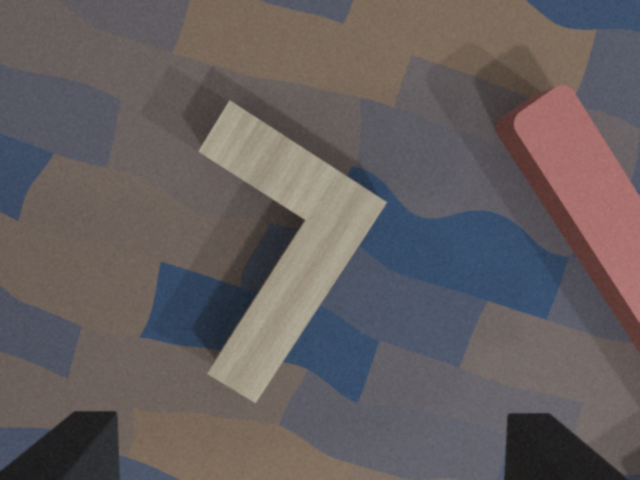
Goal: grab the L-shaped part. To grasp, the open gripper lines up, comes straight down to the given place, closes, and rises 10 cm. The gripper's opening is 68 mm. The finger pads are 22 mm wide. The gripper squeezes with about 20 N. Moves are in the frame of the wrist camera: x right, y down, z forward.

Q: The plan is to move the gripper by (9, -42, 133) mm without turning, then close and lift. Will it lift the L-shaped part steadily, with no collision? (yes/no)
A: no

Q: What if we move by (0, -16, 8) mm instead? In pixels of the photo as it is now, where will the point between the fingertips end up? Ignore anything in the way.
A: (313, 370)
